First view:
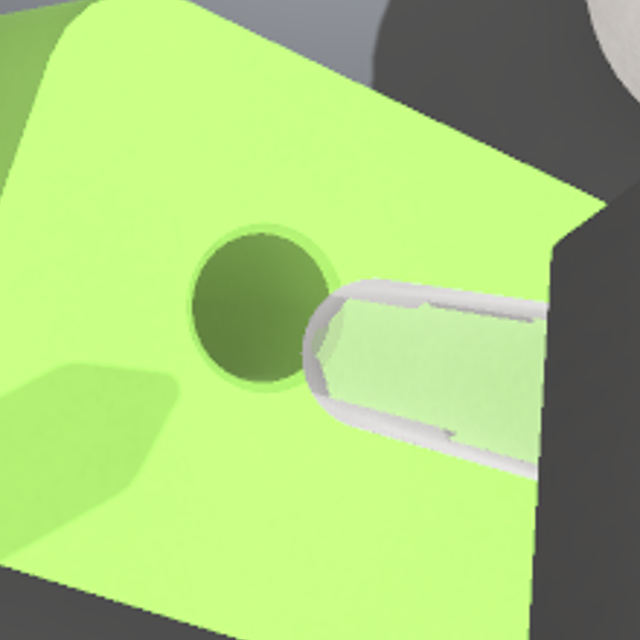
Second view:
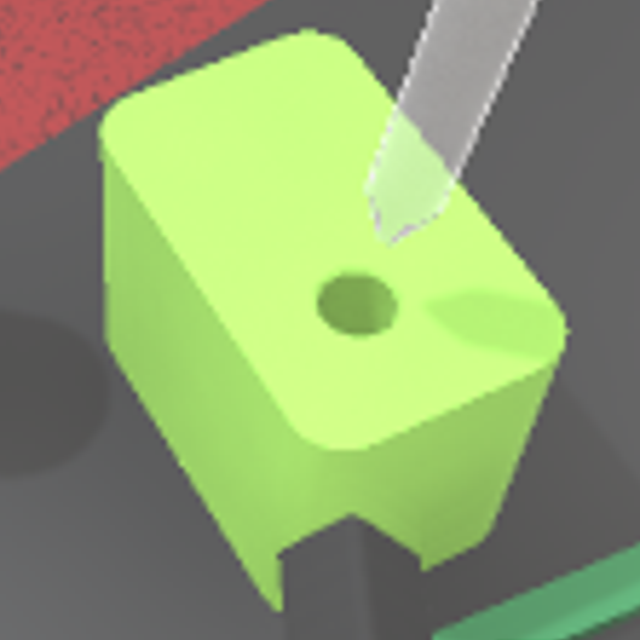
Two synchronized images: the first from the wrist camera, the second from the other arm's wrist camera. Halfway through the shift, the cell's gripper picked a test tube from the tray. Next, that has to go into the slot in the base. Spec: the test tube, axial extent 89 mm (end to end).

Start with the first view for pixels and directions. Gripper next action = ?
Tilt the test tube's rear end 2 degrees toward the top of the picture and 6 degrees away from the viewer, pivoting on its tip. Move the test tube 2.1 mm toward the top of the picture and 1.0 mm away from the viewer. Then push it straight in.
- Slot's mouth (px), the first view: (267, 308)
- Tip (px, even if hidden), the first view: (328, 344)
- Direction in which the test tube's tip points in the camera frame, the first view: [-0.51, -0.15, 0.84]
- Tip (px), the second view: (387, 237)
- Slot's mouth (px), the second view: (358, 300)
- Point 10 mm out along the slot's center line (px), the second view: (368, 251)
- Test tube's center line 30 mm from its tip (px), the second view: (457, 68)
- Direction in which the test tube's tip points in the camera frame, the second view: [-0.10, 0.43, 0.90]
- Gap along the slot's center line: 12.0 mm
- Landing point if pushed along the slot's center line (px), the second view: (374, 296)
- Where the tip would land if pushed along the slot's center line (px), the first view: (252, 337)
